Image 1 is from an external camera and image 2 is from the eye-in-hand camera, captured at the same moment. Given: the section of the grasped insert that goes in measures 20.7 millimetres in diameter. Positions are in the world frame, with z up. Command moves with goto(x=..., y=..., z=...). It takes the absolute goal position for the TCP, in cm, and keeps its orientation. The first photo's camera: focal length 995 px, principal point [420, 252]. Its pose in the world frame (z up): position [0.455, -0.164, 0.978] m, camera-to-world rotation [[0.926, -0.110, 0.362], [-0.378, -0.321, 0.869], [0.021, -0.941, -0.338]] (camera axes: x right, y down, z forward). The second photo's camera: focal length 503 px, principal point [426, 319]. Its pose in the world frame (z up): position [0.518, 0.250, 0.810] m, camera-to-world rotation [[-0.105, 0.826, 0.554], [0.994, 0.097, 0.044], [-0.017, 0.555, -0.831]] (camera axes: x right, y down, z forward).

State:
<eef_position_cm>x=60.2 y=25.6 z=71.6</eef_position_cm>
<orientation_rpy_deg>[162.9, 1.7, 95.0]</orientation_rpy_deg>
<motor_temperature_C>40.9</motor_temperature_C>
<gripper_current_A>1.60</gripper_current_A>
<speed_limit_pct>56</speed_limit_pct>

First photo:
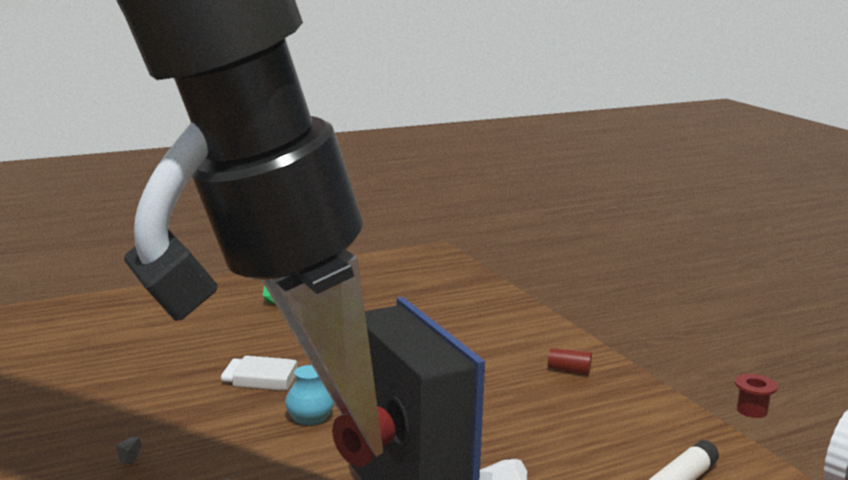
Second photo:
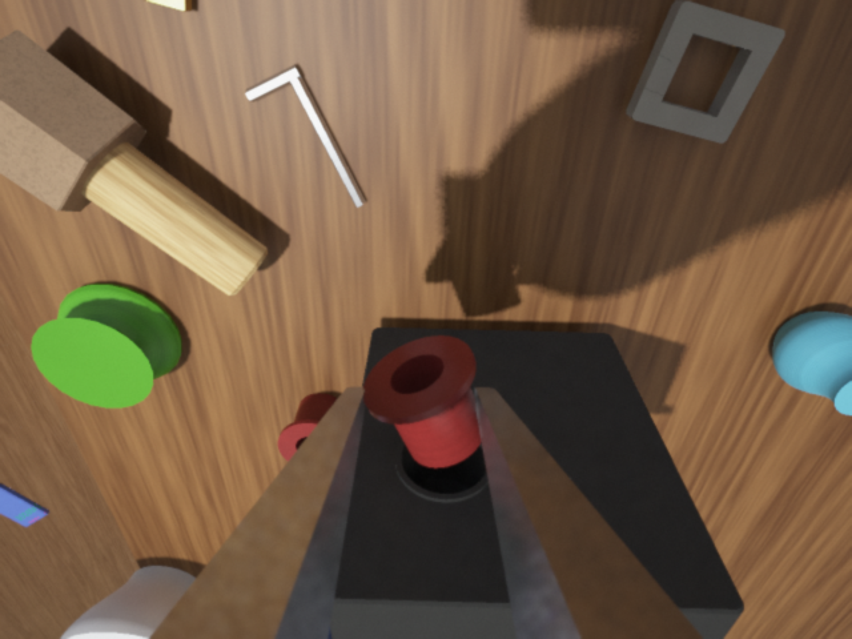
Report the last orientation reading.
[162.9, 1.7, 95.0]
